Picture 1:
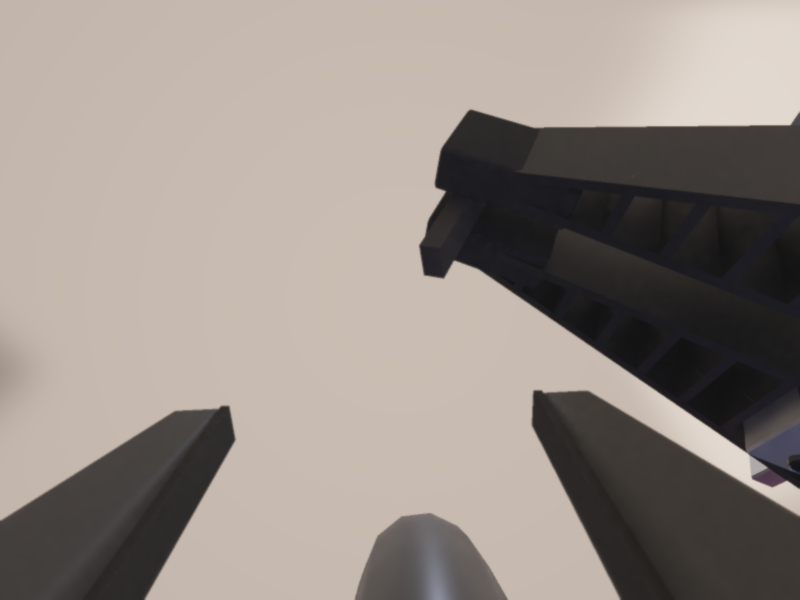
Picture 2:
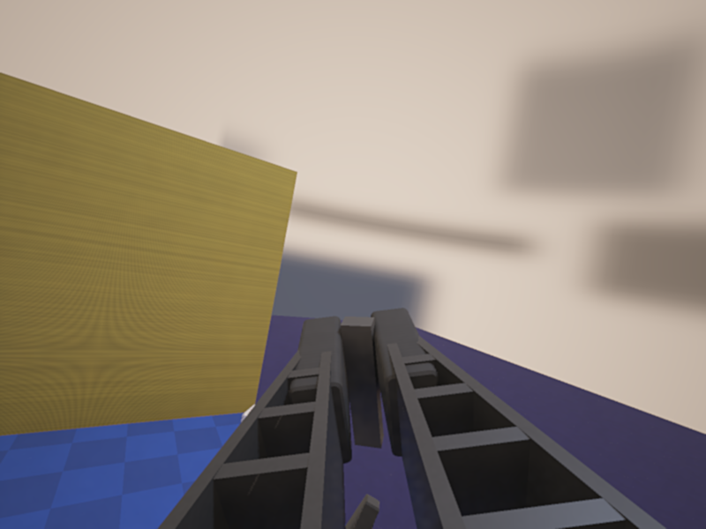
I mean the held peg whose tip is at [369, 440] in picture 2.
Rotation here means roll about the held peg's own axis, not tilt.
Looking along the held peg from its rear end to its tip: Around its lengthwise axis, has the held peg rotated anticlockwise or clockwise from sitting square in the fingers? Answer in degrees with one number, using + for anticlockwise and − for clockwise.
-17
